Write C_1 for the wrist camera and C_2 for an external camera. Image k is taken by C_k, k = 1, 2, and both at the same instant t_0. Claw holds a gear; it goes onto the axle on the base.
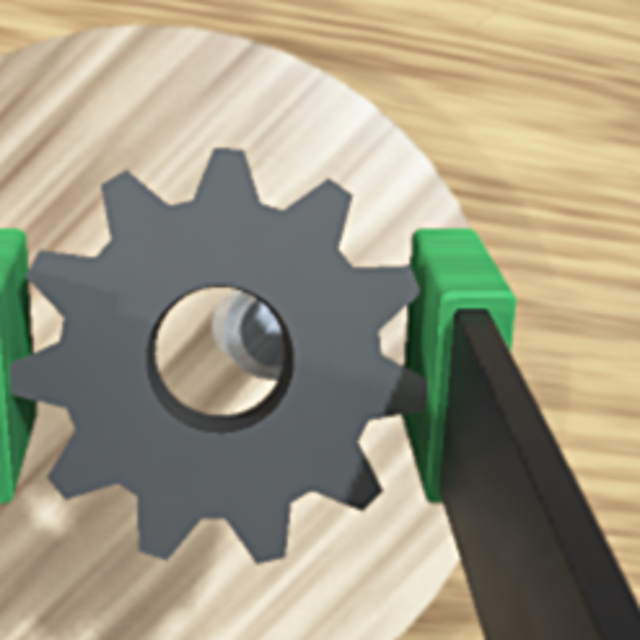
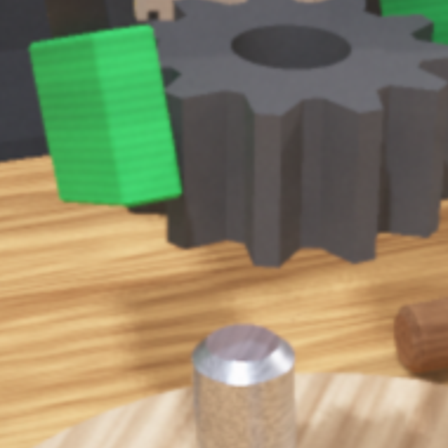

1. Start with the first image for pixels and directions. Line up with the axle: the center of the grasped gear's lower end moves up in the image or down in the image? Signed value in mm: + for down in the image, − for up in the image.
-2.1
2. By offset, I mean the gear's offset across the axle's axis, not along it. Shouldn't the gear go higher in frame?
Yes
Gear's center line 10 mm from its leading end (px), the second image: [289, 118]
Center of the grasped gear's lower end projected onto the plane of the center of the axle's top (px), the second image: [290, 320]
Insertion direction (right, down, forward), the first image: [-0.03, 0.09, 1.00]
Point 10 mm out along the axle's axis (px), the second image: [241, 277]
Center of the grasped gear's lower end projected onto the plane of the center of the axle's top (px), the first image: [214, 346]
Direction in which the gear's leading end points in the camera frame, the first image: [0.00, 0.08, 1.00]
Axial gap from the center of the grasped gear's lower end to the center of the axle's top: 19.6 mm
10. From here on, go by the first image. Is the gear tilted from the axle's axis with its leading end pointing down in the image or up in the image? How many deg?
1° up
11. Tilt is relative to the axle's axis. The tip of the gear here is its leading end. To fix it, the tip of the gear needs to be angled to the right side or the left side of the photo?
It needs to be angled to the left side.
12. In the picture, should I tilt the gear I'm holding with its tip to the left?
Yes
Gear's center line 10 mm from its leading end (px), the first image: [220, 355]
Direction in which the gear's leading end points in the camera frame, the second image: [-0.06, 0.83, 0.56]
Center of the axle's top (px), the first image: [276, 330]
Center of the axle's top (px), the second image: [243, 343]
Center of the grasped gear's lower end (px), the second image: [288, 190]
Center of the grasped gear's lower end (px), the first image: [220, 351]
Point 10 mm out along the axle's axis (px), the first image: [283, 331]
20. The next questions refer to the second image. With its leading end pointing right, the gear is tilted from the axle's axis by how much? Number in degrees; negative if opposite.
-2
